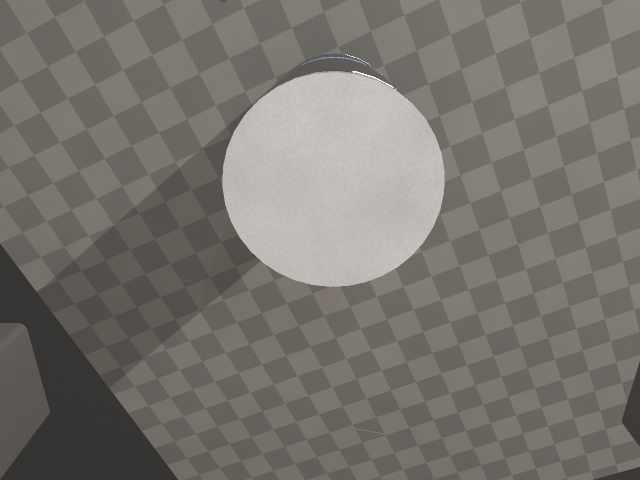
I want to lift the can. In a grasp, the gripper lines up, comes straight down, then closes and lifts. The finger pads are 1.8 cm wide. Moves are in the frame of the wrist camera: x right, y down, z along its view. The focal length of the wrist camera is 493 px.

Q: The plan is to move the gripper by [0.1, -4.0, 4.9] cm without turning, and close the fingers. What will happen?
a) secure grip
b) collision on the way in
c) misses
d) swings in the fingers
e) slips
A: c

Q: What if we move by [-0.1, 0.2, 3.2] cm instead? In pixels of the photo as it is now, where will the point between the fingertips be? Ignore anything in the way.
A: [325, 346]

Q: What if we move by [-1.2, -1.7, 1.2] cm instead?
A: [272, 278]

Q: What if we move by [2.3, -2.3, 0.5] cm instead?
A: [450, 249]

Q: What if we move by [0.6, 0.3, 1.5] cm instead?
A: [356, 369]

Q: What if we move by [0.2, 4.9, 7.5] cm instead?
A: [333, 460]

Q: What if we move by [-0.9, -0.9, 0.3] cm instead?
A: [286, 324]

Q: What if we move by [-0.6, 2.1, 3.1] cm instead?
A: [305, 424]
